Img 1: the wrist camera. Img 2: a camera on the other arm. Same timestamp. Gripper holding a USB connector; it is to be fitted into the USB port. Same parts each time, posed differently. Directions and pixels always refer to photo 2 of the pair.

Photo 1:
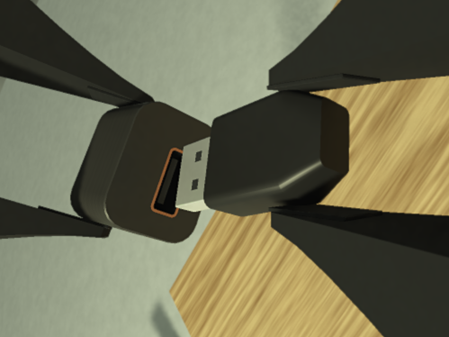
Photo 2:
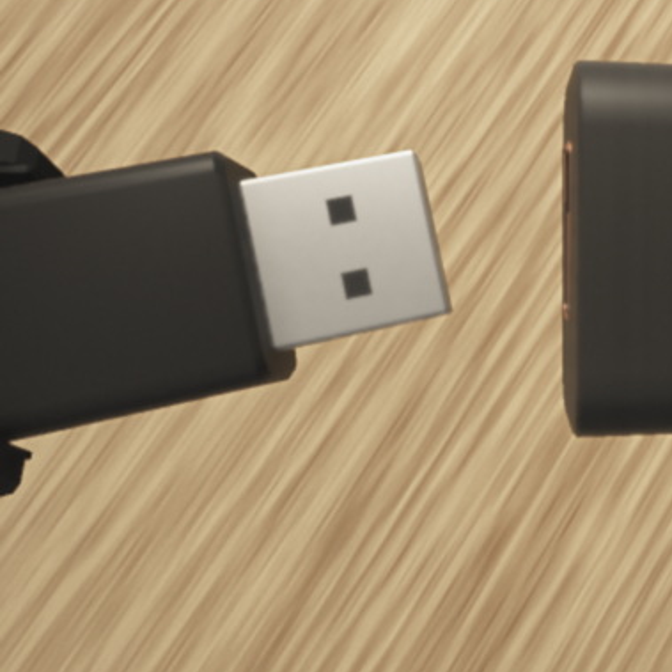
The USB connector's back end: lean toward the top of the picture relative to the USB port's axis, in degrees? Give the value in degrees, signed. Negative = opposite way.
-12
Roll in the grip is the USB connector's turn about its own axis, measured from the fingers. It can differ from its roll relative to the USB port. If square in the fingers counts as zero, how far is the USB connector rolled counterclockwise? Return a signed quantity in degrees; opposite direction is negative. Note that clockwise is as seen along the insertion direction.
-18
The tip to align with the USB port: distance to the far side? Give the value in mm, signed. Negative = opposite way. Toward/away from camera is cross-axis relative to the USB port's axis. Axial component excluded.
2.5
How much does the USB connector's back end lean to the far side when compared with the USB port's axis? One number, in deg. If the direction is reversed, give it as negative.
-1

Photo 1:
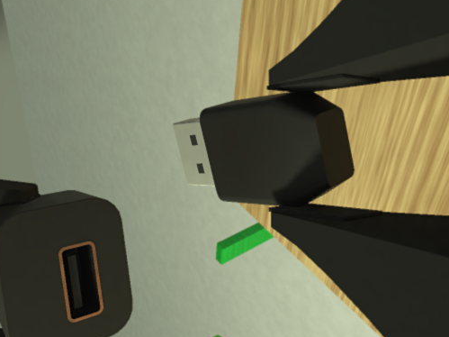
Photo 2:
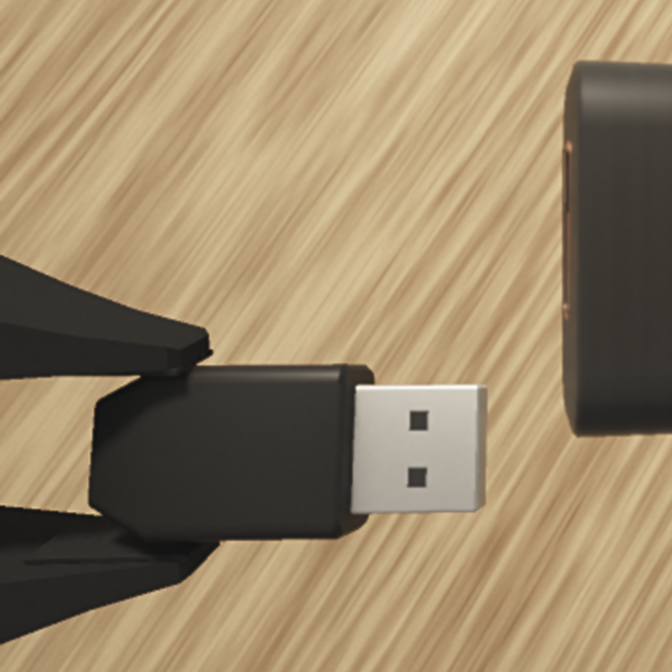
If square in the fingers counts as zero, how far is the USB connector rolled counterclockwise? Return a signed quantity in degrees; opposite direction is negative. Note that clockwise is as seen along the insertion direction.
15
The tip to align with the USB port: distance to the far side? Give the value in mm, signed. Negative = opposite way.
-23.0
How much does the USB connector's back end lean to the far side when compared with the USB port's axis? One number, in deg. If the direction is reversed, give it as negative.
9

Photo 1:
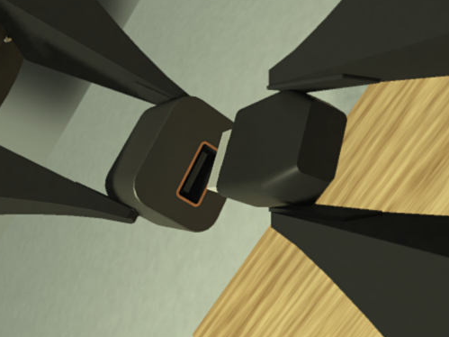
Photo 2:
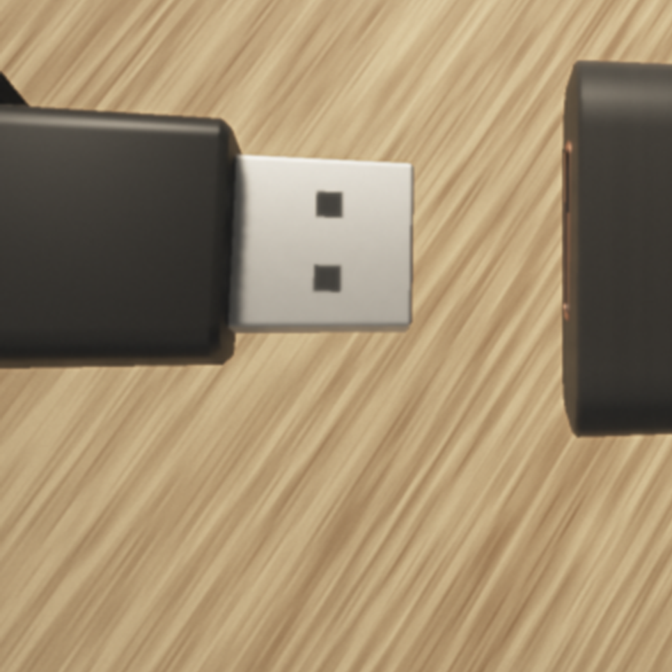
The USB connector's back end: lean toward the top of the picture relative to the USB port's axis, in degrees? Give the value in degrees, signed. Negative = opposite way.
1
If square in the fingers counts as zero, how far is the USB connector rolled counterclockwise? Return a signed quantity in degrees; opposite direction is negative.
-20
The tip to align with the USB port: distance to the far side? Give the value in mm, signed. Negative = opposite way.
1.4
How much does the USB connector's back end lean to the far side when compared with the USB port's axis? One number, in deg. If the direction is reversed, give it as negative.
-9
